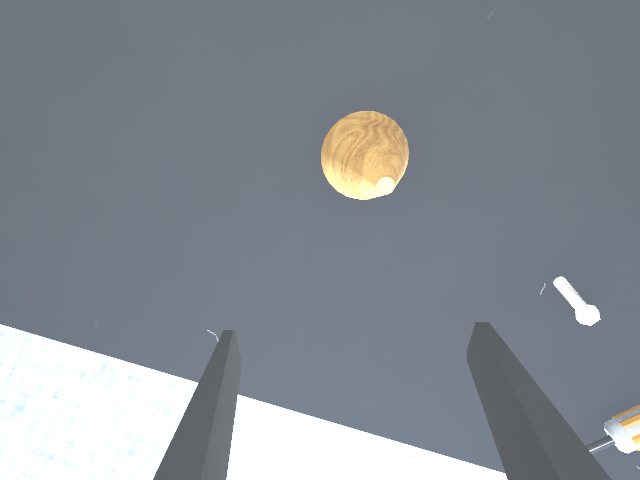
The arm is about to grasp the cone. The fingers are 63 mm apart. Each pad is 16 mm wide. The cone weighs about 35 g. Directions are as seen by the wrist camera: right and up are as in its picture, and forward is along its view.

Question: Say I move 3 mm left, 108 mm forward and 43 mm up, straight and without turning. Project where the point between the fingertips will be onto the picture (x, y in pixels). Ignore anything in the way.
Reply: (332, 211)

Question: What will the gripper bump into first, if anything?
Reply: Nothing
